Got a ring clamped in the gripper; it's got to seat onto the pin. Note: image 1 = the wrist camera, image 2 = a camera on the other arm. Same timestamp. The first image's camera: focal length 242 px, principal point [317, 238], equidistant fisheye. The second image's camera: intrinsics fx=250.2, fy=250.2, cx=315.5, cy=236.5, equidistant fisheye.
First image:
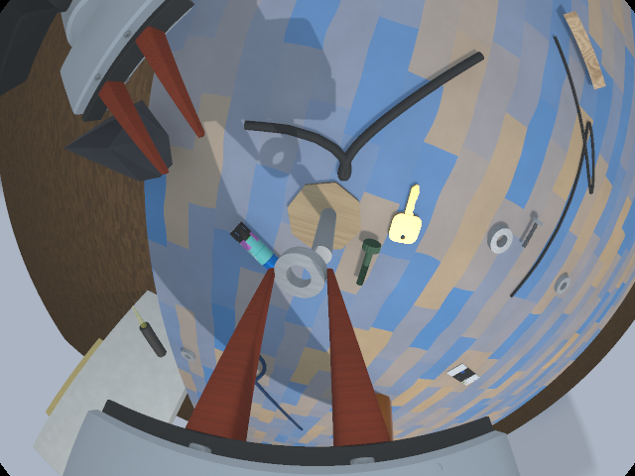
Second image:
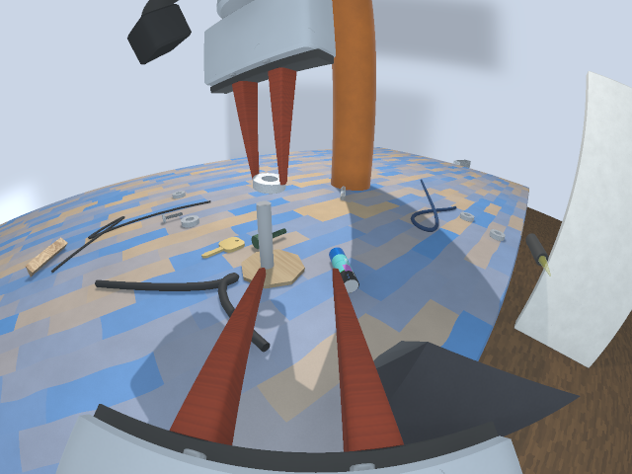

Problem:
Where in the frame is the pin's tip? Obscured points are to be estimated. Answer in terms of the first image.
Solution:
[320, 255]

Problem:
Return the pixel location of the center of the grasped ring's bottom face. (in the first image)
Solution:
[303, 269]

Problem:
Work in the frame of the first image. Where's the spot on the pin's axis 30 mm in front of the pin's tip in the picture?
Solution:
[313, 291]

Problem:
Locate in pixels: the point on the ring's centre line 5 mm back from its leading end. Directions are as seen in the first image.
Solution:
[299, 274]

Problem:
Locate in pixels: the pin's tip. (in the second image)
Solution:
[263, 203]

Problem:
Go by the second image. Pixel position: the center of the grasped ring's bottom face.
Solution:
[269, 187]

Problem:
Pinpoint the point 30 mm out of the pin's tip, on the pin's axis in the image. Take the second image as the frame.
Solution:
[262, 165]

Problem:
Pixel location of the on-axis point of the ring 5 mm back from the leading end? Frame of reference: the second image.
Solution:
[269, 180]

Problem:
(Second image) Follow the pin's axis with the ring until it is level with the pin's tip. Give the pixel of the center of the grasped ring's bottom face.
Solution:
[269, 205]

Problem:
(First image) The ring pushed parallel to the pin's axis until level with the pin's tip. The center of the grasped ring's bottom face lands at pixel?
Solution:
[307, 253]

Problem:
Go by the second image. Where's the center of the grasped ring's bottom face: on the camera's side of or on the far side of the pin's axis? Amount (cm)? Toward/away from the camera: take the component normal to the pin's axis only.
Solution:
camera's side, 0.55 cm

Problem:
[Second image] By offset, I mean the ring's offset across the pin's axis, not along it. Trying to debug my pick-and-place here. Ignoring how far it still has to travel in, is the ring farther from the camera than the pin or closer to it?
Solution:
Closer

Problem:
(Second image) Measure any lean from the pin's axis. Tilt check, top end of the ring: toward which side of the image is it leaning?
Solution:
Right

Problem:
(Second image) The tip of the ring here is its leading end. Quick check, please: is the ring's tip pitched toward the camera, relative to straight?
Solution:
No

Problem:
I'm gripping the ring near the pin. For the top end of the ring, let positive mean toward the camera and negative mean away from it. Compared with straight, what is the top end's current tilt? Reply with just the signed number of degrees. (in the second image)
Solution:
7
